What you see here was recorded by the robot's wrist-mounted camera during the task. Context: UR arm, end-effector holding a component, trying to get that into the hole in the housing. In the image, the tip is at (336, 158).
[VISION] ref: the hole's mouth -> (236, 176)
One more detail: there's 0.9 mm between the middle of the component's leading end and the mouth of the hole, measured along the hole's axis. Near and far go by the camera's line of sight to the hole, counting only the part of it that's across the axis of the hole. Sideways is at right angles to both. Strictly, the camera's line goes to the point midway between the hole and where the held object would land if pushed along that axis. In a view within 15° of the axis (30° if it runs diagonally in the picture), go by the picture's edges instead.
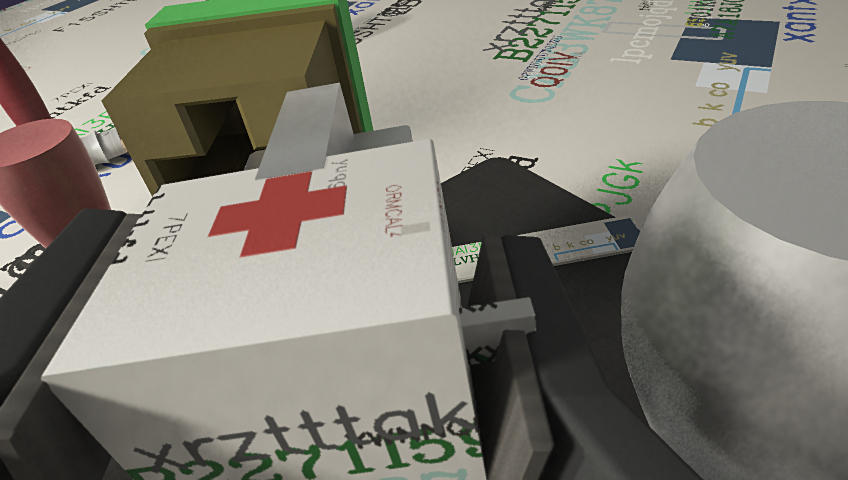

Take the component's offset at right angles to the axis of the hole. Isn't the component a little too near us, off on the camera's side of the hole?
Yes
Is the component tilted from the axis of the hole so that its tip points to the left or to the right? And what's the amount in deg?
Left, 1 degree
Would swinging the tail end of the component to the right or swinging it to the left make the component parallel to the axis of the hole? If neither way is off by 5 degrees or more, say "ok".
ok
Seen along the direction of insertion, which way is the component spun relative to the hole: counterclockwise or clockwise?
It's spun counterclockwise.
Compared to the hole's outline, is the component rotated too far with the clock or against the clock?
against
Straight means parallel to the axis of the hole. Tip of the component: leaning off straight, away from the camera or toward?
Away
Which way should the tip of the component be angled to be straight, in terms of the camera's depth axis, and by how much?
Toward the camera, 3°
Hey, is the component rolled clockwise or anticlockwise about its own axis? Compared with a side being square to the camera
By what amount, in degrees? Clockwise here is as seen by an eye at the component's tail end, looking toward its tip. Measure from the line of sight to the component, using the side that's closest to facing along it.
Anticlockwise, 23 degrees
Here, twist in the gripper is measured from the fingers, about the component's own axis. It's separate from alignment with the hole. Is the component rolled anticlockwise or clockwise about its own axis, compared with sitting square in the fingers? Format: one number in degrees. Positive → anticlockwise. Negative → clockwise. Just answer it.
16
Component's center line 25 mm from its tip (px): (322, 247)
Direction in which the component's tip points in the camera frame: [-0.05, -0.61, 0.79]
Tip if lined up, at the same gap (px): (235, 179)
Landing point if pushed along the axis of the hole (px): (337, 156)
